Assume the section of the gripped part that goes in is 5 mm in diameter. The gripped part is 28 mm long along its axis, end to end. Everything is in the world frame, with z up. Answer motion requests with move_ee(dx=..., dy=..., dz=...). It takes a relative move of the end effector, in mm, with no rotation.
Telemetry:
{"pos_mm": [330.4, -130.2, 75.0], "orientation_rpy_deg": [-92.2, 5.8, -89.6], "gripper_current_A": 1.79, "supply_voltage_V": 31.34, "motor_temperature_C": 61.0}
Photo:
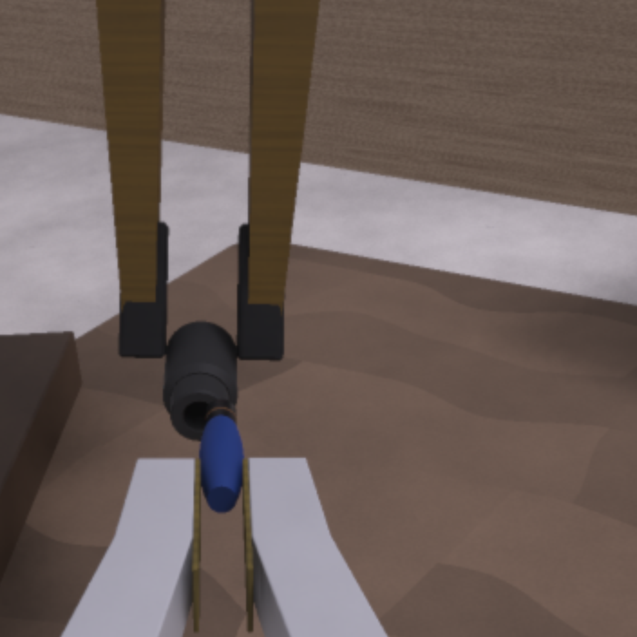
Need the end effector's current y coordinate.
-130.2
